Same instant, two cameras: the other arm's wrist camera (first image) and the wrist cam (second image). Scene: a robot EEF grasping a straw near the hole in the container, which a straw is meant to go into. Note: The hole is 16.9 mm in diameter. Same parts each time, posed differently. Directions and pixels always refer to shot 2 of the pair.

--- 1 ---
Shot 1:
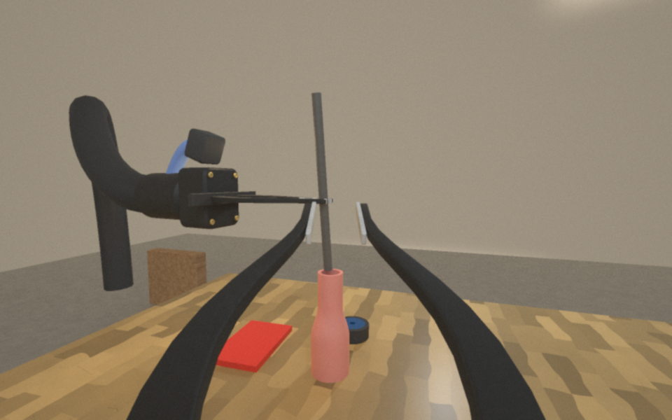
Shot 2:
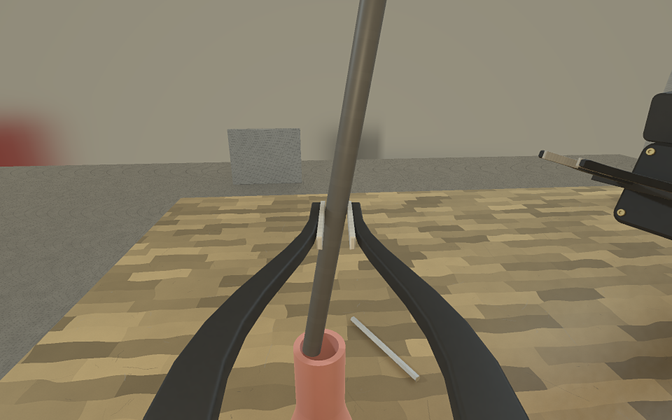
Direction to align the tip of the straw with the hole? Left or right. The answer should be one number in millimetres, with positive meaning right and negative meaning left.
3.4
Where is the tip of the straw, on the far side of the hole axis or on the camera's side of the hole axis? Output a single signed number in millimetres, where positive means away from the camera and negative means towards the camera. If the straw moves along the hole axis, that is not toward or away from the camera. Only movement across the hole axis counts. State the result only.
-3.4
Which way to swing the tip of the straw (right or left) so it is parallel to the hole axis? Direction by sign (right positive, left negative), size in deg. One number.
9.4
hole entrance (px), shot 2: (319, 345)
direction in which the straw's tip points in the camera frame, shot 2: [-0.16, 0.92, 0.35]

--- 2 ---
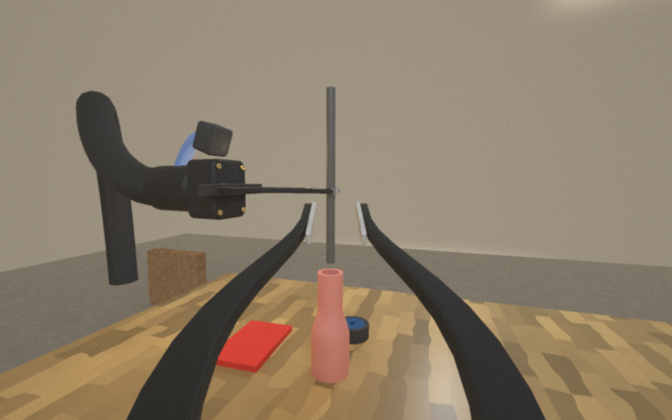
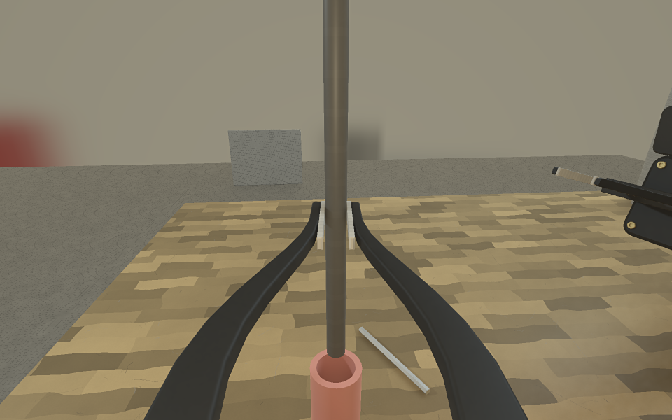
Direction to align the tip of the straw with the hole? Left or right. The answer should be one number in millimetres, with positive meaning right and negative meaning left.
0.0
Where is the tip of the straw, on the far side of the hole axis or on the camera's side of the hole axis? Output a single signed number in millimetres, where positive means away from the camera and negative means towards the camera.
0.0
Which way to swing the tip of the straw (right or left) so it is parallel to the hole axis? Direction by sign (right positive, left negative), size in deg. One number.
0.0
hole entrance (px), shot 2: (335, 366)
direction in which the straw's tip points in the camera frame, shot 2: [0.00, 0.93, 0.36]

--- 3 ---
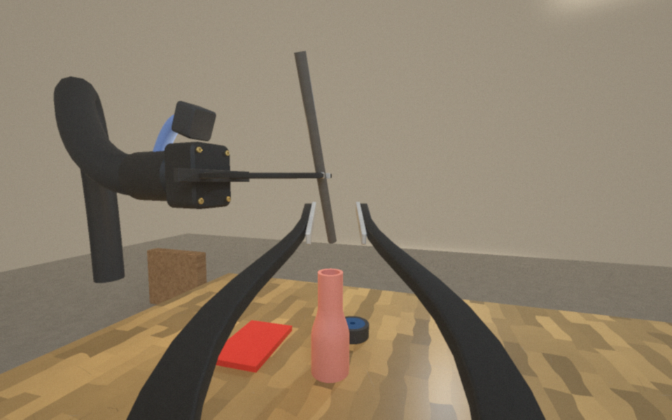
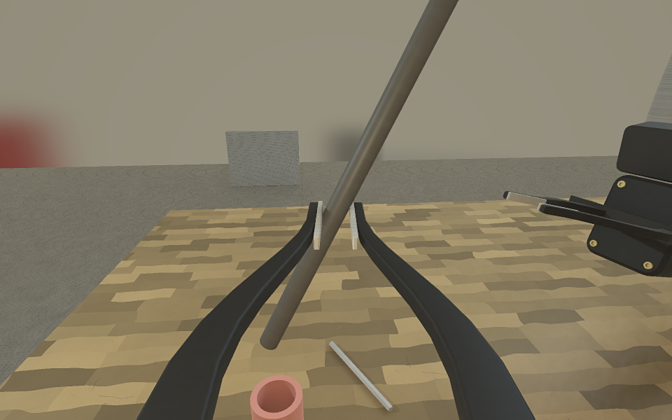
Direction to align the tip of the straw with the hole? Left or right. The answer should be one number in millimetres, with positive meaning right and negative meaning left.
1.4
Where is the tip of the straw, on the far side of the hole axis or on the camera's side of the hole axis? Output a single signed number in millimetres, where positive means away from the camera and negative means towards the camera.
1.3
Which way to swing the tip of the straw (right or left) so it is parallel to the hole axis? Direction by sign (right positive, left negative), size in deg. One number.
25.7
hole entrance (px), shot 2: (276, 395)
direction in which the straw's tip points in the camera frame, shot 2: [-0.44, 0.85, 0.29]
